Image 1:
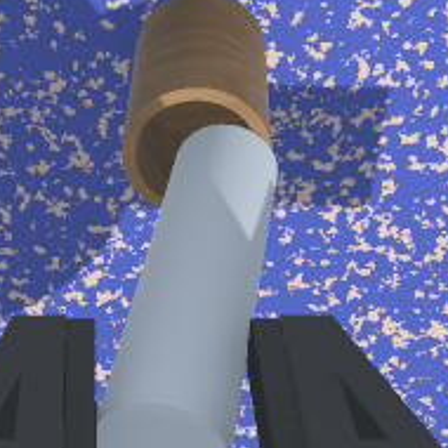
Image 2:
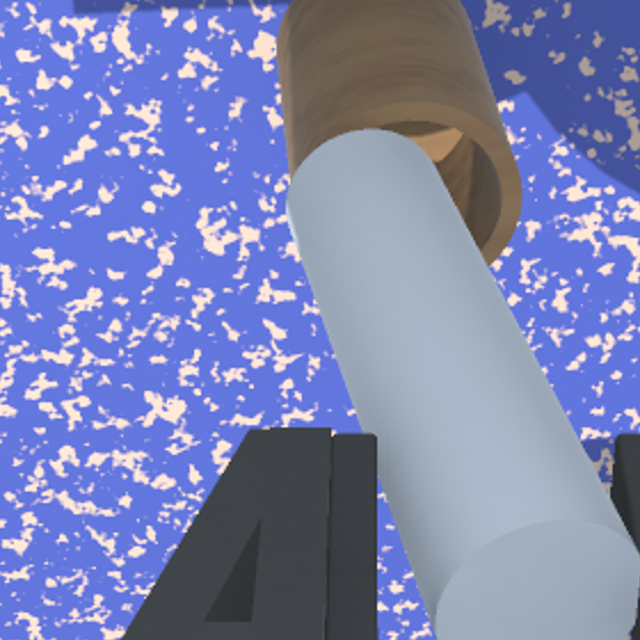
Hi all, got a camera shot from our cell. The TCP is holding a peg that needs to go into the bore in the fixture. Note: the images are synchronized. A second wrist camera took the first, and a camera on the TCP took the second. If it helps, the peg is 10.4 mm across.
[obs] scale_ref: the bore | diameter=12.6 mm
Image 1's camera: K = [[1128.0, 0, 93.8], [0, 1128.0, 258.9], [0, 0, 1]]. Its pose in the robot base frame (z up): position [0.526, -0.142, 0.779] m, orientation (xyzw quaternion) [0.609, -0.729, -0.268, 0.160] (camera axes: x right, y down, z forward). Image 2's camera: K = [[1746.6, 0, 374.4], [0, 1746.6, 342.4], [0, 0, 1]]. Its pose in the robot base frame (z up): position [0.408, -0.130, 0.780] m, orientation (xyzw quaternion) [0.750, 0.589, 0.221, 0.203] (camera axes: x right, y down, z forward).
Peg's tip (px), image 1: (225, 168)
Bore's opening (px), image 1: (196, 155)
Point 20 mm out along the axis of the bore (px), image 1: (191, 272)
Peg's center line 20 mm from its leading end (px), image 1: (198, 288)
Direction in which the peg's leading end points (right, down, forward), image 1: [0.21, -0.59, 0.78]
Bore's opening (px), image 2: (408, 205)
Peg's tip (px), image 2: (363, 200)
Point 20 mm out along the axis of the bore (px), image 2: (446, 380)
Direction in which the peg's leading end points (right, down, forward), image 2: [-0.21, -0.54, 0.81]
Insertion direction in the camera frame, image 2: [-0.09, -0.57, 0.82]
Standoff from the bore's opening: 0.8 mm
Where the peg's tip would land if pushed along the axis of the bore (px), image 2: (362, 194)
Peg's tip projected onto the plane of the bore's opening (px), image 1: (225, 164)
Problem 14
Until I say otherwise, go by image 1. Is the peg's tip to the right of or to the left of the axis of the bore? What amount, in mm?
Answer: 3.0 mm right
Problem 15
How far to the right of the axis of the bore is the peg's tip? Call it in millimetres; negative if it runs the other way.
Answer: 3.0
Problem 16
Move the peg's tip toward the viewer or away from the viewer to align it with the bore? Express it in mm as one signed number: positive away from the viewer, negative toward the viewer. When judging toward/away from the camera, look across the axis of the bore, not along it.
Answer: -1.1
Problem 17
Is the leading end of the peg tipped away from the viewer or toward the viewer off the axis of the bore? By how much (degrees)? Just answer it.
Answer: 1 deg toward
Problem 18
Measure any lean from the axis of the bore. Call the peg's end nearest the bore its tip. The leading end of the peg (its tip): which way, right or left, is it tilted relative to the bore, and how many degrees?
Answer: Right, 7°
